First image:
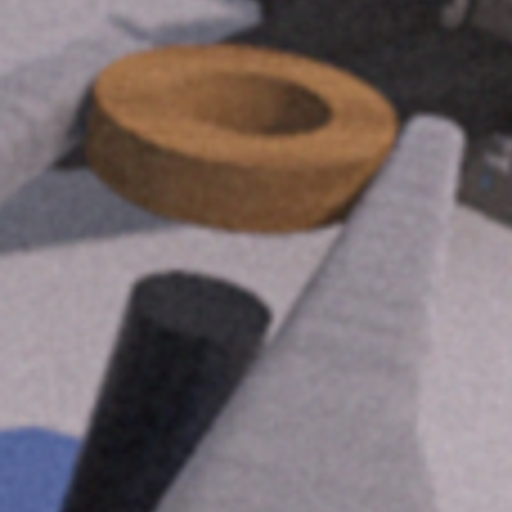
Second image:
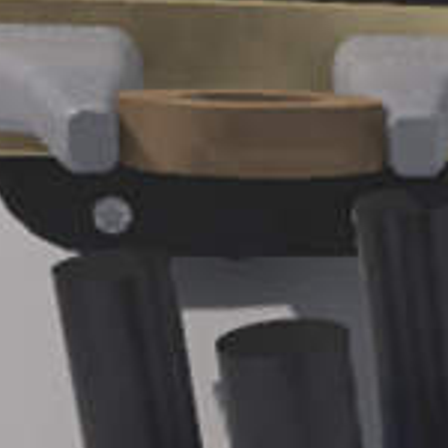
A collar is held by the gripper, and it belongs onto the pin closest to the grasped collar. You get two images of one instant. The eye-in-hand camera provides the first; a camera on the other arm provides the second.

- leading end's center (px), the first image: (240, 166)
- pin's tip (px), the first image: (203, 303)
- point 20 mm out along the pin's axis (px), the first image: (268, 108)
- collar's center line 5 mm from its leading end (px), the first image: (249, 115)
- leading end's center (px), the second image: (255, 164)
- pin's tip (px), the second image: (282, 337)
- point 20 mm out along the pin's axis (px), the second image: (254, 133)
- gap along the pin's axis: 16 mm
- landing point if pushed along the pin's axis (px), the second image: (276, 322)
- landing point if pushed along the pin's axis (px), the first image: (186, 327)
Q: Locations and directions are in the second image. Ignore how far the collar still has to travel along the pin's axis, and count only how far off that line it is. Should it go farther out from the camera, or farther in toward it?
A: Farther in toward the camera, 5 mm.
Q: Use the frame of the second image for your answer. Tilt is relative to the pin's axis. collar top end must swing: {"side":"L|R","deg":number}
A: {"side":"L","deg":5.7}
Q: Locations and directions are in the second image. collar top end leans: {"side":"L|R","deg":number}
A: {"side":"R","deg":5.7}
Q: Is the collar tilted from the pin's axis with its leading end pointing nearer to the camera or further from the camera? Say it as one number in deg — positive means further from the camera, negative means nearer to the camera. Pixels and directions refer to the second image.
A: -7.0
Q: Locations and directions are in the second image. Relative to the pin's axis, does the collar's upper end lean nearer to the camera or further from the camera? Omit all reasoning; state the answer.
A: further
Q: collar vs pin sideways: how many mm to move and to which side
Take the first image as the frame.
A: 1 mm, right
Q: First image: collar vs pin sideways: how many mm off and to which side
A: 1 mm, left
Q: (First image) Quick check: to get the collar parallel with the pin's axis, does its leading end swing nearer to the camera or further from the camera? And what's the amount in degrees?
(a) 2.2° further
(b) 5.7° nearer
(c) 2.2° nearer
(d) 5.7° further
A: b
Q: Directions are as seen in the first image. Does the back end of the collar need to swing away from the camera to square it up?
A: Yes
